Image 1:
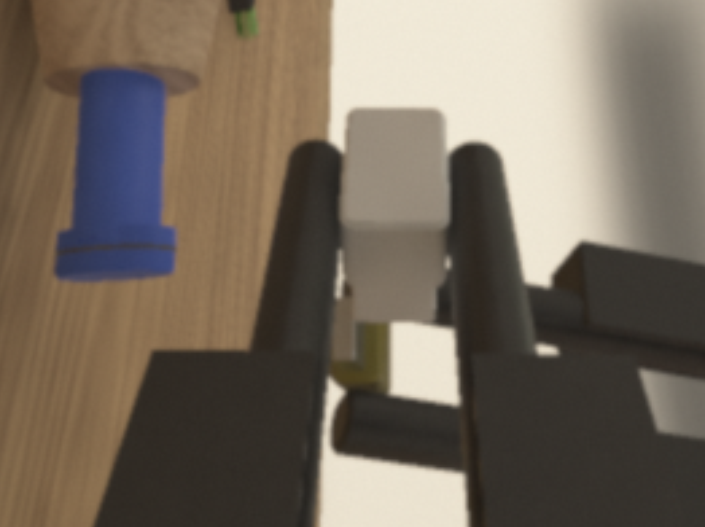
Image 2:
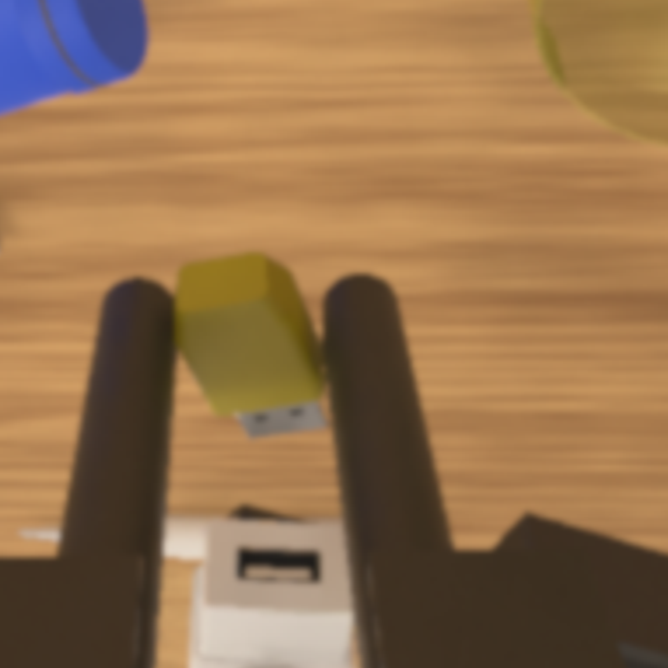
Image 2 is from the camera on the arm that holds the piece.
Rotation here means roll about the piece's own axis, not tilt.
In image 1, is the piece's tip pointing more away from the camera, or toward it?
toward
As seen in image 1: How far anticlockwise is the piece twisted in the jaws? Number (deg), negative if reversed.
-1
